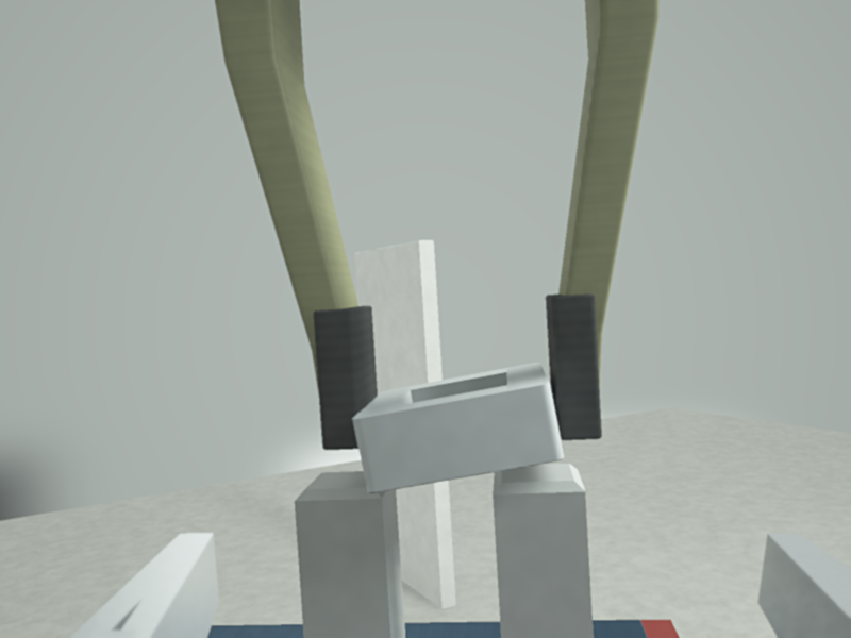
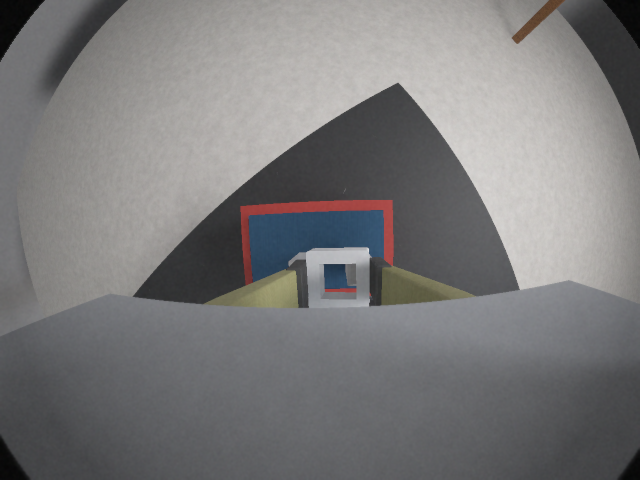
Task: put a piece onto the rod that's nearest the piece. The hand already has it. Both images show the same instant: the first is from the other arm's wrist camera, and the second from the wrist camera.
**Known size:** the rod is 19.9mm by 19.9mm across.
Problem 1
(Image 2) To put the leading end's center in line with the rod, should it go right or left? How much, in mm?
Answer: 15.3 mm right
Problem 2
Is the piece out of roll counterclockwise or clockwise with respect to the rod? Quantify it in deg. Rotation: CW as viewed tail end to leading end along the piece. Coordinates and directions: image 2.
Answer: 0°
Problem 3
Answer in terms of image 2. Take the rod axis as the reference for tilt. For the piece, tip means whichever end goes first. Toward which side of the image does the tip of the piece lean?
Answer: Right
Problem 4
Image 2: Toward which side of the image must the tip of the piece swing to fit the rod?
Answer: Left
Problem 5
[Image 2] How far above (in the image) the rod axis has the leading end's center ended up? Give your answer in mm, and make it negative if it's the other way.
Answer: -0.9
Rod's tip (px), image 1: [536, 472]
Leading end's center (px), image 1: [468, 455]
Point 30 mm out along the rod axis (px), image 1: [528, 342]
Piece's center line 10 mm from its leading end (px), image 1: [460, 412]
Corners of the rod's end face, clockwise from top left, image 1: [501, 465], [568, 463], [574, 480], [501, 482]
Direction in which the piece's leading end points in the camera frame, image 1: [0.20, 0.98, 0.03]
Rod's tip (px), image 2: [361, 273]
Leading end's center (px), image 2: [340, 276]
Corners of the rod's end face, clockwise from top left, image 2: [350, 263], [371, 262], [371, 283], [350, 284]
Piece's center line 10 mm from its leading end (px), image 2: [338, 279]
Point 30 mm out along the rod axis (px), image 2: [365, 284]
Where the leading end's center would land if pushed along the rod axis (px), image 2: [340, 274]
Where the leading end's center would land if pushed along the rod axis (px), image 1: [469, 475]
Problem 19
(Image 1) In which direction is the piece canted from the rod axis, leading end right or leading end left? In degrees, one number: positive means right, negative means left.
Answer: 8
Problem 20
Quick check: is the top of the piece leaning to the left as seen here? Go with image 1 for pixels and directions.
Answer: Yes.
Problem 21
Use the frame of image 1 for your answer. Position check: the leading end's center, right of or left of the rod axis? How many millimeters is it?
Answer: 15.3 mm left
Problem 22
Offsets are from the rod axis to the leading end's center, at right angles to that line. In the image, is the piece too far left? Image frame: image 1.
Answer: Yes
